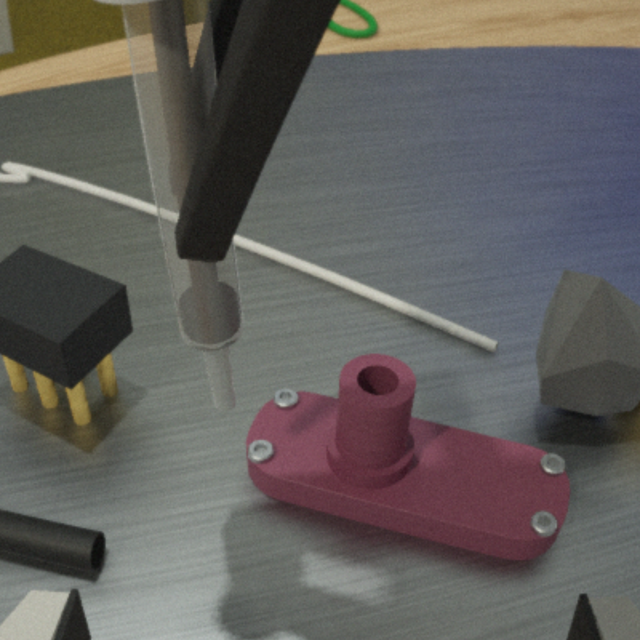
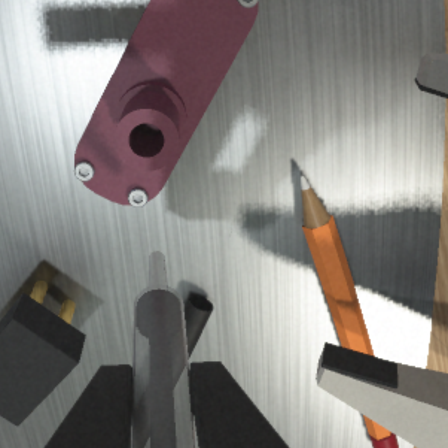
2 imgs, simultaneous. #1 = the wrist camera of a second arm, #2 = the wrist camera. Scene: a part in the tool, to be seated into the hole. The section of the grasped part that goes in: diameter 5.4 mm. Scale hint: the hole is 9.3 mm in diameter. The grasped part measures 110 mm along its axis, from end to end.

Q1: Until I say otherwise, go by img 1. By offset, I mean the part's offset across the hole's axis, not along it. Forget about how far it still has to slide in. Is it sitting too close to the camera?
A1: Yes
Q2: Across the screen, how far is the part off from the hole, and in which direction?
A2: 32.7 mm to the left
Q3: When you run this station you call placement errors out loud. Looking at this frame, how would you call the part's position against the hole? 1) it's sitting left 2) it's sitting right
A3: 1
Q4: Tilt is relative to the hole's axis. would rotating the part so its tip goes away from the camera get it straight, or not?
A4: no
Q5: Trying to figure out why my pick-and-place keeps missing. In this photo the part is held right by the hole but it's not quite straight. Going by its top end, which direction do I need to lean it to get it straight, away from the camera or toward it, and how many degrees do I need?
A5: Away from the camera, 4°
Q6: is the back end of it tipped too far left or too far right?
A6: left
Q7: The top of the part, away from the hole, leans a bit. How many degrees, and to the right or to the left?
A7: 3° to the left
